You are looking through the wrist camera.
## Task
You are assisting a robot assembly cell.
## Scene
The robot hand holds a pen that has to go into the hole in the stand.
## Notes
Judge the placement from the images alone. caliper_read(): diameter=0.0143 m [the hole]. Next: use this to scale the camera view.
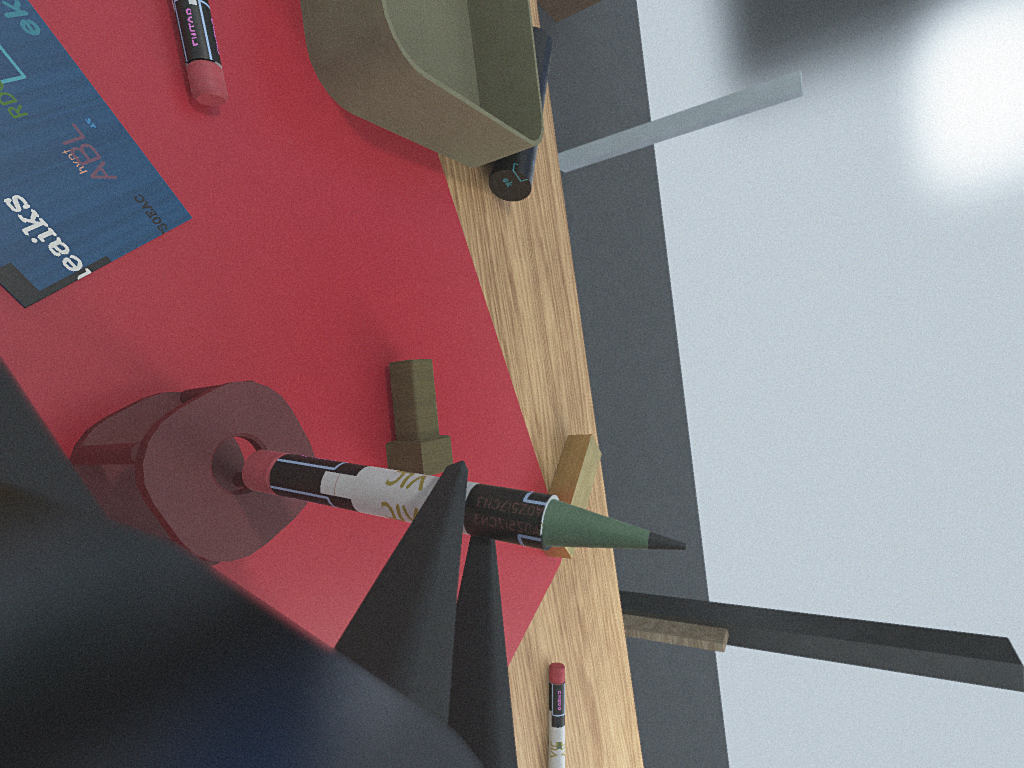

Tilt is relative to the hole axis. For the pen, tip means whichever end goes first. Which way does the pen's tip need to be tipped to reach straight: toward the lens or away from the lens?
Away from the lens, by 7°.

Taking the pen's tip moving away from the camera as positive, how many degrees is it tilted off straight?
-7°

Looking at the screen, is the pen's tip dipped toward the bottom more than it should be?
No

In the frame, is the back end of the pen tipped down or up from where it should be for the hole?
down
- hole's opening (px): (241, 463)
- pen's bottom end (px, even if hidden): (257, 469)
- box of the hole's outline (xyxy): [213, 436, 266, 491]
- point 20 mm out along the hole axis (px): (290, 463)
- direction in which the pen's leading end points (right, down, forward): [-0.91, -0.06, 0.41]
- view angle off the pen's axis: 40°
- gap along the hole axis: 6 mm
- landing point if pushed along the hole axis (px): (244, 469)
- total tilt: 10°
